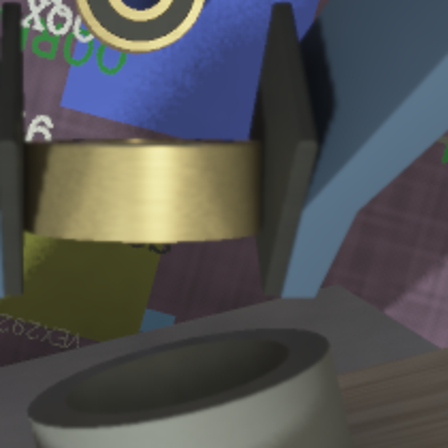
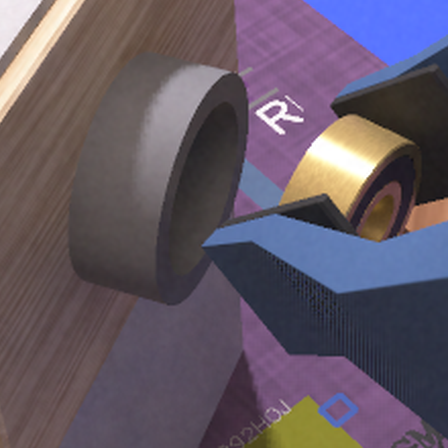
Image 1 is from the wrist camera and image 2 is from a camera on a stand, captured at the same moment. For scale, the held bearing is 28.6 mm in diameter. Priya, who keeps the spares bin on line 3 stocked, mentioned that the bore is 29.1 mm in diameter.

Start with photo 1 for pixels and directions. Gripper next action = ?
Tilt the held bearing's tail end 14.1° left, pivoting on its leading end. Shift the held bearing 5.2 mm to the far side. Then guide it straight in.
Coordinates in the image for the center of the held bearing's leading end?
(140, 229)
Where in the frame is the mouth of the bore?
(175, 374)
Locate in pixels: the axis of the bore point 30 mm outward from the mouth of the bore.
(120, 145)
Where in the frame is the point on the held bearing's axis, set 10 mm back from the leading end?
(141, 146)
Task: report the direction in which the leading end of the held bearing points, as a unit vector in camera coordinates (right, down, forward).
[0.00, 0.99, 0.11]
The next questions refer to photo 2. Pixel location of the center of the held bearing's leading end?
(319, 197)
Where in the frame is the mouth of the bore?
(205, 188)
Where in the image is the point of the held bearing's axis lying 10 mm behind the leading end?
(372, 224)
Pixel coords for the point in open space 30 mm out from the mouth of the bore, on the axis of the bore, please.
(379, 235)
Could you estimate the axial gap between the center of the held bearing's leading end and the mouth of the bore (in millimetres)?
19.8 mm
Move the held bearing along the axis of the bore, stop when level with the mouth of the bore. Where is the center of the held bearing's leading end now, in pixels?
(203, 166)
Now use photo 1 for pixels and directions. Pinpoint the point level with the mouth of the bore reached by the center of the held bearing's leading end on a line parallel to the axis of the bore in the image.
(178, 384)
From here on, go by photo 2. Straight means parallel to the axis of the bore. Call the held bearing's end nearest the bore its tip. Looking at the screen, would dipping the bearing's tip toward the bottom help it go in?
Yes
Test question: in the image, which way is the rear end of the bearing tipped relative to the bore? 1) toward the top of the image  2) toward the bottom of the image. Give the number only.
2
